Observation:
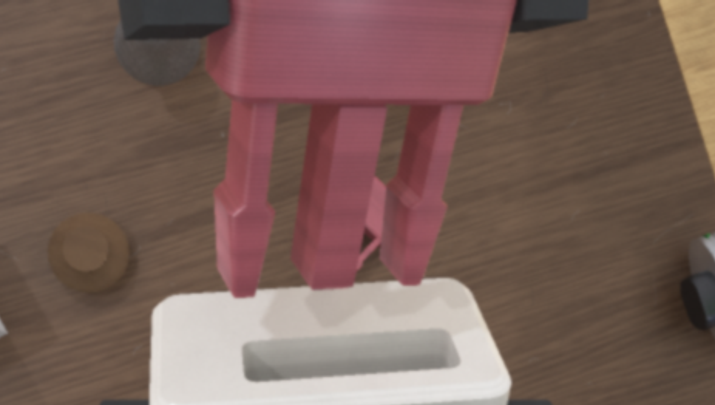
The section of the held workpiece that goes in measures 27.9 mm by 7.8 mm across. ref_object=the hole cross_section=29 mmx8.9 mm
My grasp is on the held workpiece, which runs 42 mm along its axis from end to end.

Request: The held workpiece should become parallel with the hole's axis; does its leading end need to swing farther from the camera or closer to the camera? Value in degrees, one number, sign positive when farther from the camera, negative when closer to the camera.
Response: 4
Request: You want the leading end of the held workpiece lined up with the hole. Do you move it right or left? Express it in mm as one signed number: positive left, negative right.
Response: -4.1
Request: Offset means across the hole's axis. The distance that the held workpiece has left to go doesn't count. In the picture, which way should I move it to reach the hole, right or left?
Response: right
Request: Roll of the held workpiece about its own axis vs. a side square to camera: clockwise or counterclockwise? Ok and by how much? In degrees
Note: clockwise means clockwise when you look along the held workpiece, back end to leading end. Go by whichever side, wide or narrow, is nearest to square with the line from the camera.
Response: Counterclockwise, 26 degrees
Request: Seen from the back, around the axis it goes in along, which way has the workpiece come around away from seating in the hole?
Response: Counterclockwise
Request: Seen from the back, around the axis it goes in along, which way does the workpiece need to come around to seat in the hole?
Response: Clockwise
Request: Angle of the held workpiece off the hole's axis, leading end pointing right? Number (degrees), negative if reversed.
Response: -7
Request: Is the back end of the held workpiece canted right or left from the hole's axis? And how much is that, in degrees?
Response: Right, 7 degrees
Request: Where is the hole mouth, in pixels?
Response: (350, 354)
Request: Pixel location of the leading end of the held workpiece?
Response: (320, 275)
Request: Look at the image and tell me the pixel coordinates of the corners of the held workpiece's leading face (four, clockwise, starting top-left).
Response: (216, 266), (396, 255), (422, 285), (234, 298)
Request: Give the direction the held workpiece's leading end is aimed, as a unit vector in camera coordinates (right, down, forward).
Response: [-0.13, 0.81, 0.57]
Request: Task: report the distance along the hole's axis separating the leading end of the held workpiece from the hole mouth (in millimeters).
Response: 12.5 mm
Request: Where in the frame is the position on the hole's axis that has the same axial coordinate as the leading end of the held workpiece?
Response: (353, 276)
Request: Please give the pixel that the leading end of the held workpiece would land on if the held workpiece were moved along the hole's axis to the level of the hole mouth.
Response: (319, 353)
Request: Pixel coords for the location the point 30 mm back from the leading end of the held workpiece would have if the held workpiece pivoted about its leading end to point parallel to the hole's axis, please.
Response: (324, 33)
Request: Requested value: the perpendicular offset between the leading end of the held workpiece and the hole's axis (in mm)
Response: 4.1 mm
